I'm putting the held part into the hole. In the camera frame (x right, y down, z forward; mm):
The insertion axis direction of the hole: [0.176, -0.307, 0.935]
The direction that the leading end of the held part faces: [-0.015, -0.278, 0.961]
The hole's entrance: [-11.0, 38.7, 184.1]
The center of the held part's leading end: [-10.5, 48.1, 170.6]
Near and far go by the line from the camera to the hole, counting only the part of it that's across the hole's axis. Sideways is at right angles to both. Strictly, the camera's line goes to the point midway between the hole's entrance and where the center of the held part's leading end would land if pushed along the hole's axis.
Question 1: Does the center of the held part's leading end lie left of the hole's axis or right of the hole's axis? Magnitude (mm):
5 mm right

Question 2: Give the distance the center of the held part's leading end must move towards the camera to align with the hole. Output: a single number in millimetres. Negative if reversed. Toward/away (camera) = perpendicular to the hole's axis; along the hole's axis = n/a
+3

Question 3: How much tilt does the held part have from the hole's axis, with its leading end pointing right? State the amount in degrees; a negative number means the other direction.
-9

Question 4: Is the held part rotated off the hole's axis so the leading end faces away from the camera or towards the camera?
away
